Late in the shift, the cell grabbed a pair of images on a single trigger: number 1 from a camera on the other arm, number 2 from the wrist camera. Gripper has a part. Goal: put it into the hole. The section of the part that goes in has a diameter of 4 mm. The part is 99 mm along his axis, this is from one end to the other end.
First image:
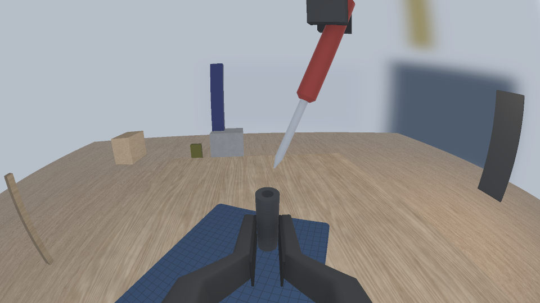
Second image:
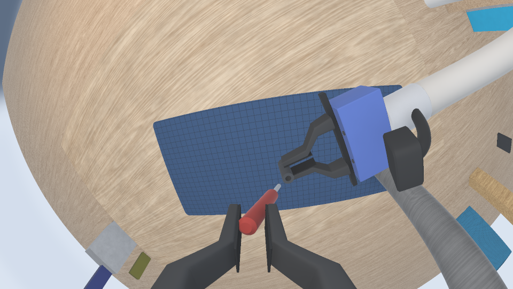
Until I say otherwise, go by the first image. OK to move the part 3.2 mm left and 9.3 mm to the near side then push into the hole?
Not yet. Tilt the part's rear end 22° left and 8° to the near side, pivoting on its tip. Then make that move, and slide it straight in.
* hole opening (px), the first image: (267, 193)
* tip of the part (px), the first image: (274, 168)
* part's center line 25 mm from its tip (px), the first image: (294, 122)
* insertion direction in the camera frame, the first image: [0.00, 0.92, 0.40]
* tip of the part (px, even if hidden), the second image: (279, 184)
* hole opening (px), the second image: (288, 178)
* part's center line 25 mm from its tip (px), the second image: (275, 190)
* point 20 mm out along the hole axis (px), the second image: (291, 188)
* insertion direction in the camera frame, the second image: [-0.01, -0.30, 0.95]
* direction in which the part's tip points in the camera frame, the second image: [0.29, -0.01, 0.96]
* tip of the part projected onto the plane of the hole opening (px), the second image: (278, 179)
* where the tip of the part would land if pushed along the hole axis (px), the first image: (273, 183)
